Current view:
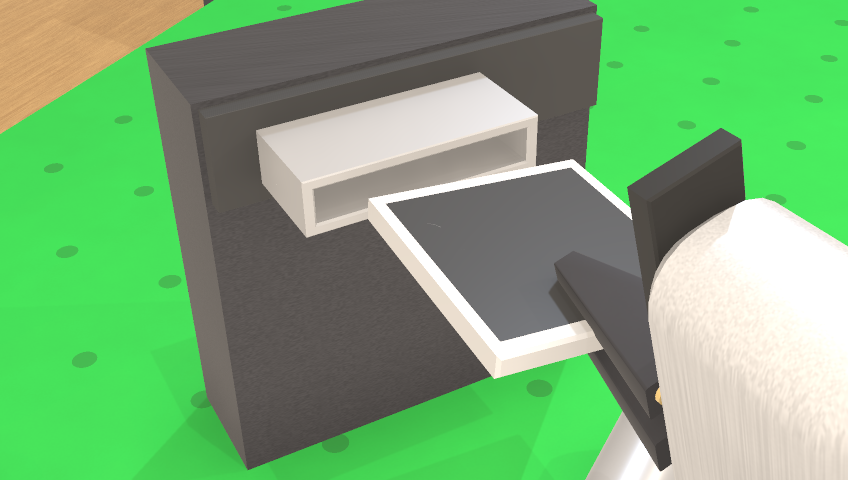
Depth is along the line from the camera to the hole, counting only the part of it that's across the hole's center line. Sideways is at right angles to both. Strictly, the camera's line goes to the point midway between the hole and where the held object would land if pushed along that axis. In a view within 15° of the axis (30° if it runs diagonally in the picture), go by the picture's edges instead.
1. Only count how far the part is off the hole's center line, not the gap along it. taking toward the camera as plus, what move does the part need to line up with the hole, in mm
+4.9 mm

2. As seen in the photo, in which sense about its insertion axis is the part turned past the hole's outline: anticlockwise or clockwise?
clockwise

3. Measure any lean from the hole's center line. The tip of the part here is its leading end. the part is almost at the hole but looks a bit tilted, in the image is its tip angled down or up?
its tip is angled up.

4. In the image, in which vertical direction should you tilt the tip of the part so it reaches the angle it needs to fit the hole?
Down

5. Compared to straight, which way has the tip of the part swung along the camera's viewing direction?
Away from the camera

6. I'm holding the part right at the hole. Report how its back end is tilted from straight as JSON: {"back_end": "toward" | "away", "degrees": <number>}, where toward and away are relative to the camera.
{"back_end": "toward", "degrees": 2}

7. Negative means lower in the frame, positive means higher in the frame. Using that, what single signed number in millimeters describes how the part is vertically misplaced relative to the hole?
+6.3 mm

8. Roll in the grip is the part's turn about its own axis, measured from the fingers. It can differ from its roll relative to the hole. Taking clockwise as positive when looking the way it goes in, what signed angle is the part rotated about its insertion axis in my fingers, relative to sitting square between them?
19°

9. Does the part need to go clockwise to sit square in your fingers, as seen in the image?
No
